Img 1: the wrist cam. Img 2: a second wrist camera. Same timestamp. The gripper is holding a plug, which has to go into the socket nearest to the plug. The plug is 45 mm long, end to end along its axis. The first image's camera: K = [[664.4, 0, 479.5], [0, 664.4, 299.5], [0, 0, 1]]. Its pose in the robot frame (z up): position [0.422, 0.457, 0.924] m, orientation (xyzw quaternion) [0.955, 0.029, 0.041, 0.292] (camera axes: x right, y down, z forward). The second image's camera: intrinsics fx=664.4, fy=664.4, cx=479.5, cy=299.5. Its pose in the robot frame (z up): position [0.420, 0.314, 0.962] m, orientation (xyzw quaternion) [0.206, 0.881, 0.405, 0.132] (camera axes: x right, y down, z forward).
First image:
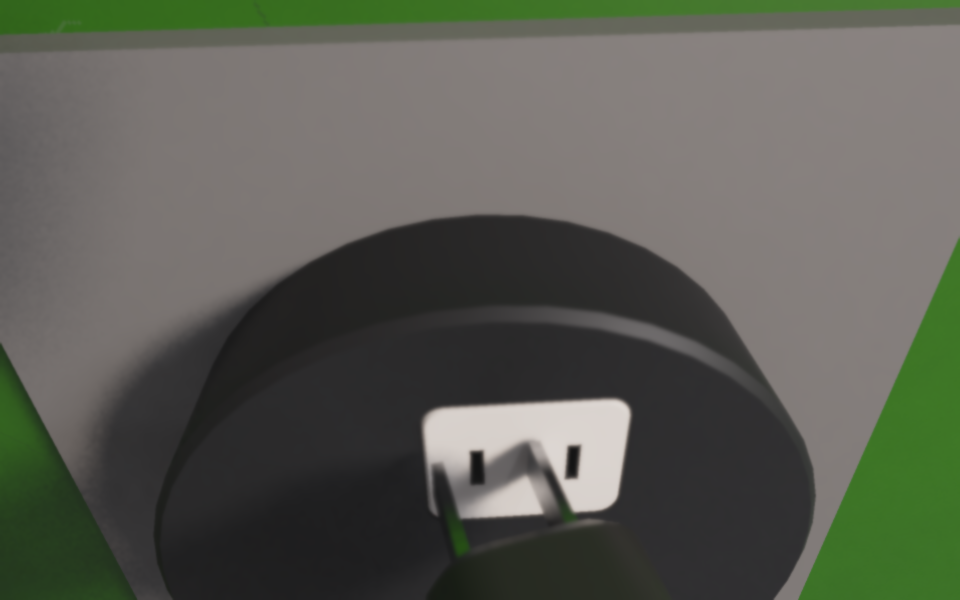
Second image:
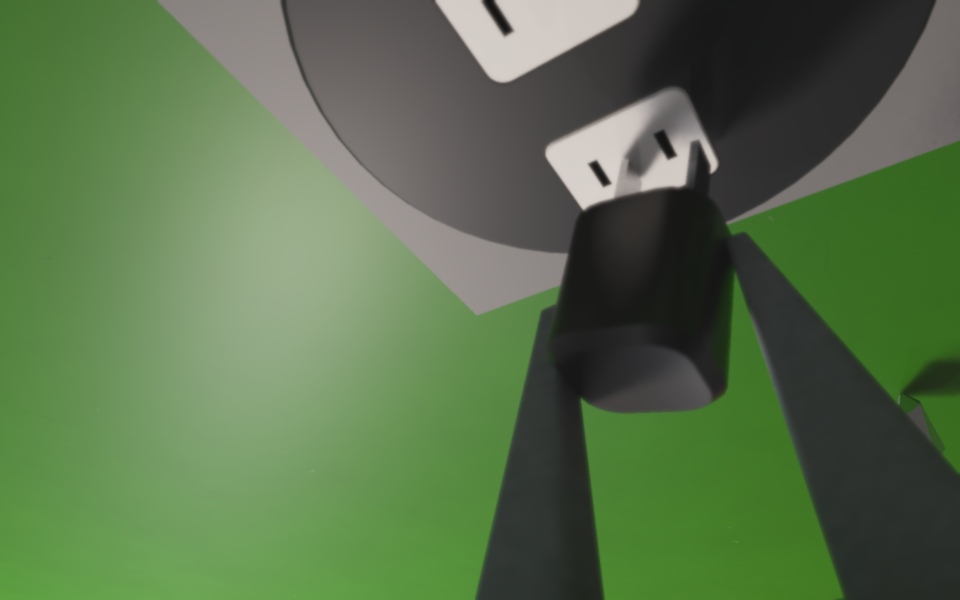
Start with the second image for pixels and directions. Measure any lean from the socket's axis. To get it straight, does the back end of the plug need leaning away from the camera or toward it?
Toward the camera
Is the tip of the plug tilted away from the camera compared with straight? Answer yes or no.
no
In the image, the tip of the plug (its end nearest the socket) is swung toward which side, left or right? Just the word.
right
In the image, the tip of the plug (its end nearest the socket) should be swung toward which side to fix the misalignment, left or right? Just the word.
left
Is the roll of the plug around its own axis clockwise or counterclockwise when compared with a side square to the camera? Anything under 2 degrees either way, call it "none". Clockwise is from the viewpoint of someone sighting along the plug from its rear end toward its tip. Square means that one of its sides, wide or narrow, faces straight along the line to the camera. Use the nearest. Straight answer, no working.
Counterclockwise
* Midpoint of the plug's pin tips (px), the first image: (485, 466)
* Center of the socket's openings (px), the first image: (525, 465)
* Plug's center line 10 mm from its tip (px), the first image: (509, 531)
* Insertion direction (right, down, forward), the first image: [-0.06, -0.56, 0.83]
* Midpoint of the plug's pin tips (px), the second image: (665, 161)
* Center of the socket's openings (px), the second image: (632, 159)
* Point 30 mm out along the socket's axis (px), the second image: (647, 284)
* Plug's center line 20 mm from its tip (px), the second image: (652, 246)
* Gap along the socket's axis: 2 mm
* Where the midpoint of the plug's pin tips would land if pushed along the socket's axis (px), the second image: (664, 155)
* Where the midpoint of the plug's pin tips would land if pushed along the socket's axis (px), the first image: (484, 456)
